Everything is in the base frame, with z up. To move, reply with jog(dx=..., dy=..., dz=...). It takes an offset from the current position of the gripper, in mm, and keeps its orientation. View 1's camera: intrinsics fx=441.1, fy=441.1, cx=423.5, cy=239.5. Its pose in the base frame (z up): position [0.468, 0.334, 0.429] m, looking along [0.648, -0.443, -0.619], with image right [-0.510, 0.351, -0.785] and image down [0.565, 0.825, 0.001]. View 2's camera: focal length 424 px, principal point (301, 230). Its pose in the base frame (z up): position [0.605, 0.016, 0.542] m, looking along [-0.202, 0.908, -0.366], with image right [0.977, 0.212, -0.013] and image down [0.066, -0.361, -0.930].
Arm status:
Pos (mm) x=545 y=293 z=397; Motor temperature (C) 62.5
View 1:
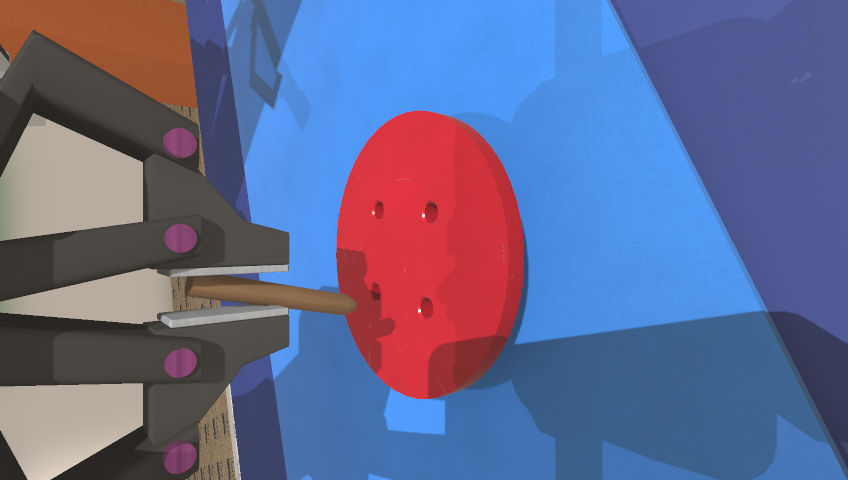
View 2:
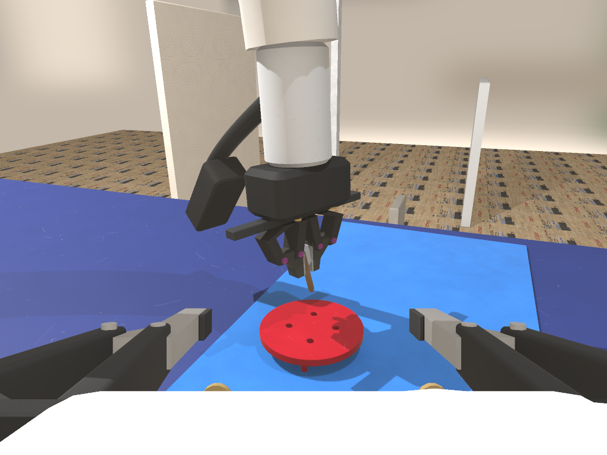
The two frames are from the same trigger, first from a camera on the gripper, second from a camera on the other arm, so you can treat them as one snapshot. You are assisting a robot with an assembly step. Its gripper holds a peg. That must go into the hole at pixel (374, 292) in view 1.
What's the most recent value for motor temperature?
62.5 C
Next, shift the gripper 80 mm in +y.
jog(dx=0, dy=80, dz=0)
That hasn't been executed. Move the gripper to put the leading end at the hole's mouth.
jog(dx=21, dy=-13, dz=-21)
